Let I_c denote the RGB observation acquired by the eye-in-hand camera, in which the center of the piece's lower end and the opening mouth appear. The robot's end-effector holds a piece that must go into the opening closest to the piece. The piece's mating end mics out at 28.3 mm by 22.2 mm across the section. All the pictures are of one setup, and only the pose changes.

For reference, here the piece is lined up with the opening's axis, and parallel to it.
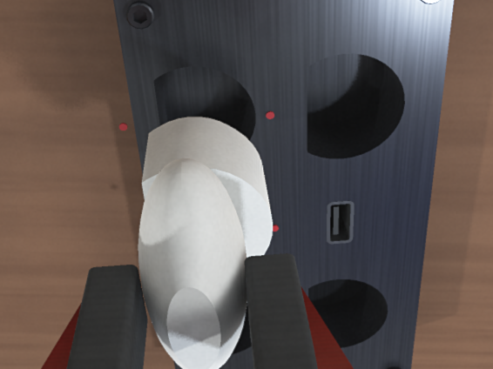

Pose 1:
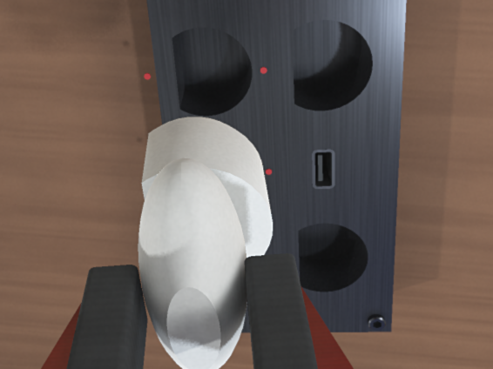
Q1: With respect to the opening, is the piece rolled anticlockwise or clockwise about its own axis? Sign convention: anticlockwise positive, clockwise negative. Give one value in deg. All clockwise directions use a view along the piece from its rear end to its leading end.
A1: 0
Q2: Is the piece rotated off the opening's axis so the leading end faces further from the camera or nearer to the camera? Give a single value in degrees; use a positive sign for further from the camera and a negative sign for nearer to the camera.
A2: -4
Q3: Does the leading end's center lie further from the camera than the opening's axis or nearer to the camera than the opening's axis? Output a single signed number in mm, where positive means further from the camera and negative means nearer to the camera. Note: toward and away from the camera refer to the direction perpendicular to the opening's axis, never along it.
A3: -1.3

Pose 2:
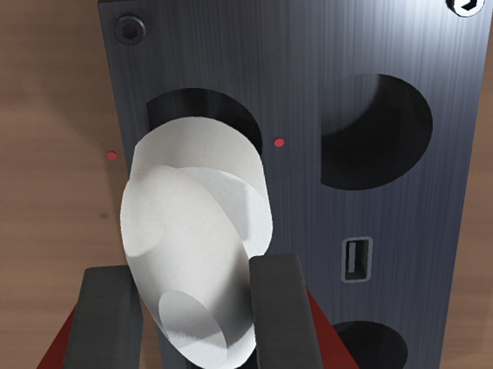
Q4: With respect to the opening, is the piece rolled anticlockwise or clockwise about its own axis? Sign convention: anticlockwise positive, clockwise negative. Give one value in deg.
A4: 17
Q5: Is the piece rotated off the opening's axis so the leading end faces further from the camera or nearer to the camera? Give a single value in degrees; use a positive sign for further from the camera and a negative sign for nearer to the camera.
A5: 0
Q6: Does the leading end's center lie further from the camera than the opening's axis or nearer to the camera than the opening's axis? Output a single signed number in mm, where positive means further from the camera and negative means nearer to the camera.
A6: 3.3

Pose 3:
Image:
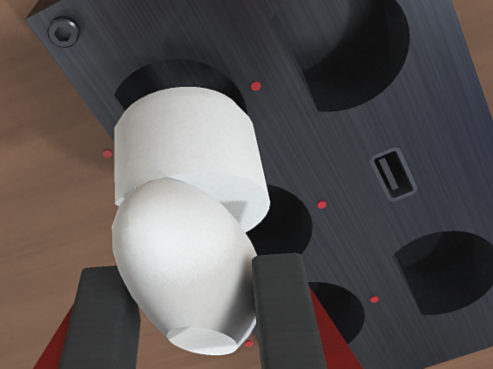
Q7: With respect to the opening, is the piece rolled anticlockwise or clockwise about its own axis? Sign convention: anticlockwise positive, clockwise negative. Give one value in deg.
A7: 0
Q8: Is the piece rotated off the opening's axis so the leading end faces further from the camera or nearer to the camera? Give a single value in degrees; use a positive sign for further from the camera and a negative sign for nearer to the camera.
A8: -21
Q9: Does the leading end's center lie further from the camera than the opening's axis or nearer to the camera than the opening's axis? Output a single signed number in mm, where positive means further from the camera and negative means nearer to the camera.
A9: -2.8
